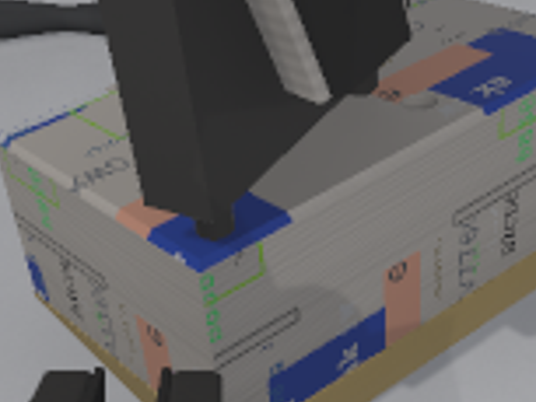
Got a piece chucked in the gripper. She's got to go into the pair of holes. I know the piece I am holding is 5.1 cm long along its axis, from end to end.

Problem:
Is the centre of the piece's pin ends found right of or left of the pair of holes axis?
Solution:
Left

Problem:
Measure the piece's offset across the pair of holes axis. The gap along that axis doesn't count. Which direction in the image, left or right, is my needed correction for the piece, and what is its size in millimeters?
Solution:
Right, 4 mm

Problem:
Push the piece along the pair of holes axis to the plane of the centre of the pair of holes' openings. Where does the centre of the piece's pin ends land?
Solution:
(295, 161)

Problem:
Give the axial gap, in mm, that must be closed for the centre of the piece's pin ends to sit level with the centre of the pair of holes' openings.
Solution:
1 mm

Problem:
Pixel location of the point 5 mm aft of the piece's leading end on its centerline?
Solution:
(291, 123)

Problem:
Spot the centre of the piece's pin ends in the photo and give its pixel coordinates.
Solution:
(294, 155)

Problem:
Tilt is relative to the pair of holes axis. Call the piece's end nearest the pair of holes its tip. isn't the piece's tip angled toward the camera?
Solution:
no

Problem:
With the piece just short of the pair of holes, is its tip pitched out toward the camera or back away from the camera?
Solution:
Back away from the camera

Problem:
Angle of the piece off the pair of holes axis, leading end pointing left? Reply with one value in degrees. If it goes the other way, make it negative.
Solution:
-1

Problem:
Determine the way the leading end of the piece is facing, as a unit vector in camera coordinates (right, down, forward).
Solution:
[0.16, 0.77, 0.62]

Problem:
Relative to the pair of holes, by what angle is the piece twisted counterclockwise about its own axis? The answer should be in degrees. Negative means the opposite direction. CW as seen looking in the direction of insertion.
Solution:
18

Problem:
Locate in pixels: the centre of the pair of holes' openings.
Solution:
(321, 152)
